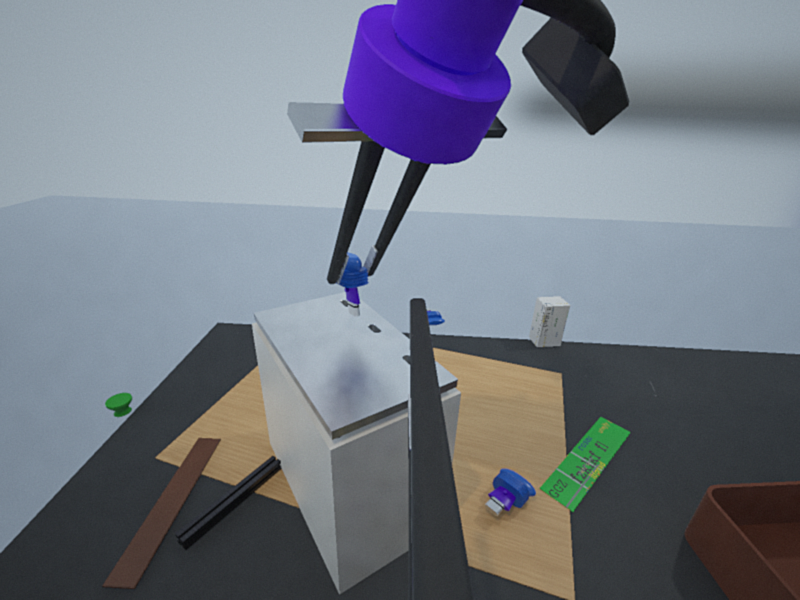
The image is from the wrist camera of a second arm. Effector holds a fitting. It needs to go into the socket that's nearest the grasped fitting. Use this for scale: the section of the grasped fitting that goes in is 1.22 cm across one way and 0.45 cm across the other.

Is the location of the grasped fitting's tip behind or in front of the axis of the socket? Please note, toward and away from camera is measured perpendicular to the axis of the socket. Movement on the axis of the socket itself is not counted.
In front

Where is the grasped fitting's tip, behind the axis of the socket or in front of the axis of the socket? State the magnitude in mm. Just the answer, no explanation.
In front, 7.5 mm

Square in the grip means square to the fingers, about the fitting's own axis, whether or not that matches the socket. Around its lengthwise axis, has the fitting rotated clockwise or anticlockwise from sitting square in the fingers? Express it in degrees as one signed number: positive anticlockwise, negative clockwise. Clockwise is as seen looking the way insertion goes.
0

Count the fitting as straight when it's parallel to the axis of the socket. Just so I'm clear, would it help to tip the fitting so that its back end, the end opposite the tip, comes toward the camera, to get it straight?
Yes

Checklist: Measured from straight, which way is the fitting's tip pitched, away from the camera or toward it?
The tip is pitched 8° toward the camera.

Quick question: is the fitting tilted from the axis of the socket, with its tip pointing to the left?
No

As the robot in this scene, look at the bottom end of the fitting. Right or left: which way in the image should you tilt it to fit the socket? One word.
left
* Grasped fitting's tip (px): (354, 314)
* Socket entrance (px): (374, 328)
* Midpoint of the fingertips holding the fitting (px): (350, 277)
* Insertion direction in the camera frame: [-0.03, 0.90, 0.44]
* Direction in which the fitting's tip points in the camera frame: [0.06, 0.94, 0.33]
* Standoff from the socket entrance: 16.3 mm
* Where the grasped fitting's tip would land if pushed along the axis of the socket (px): (354, 334)
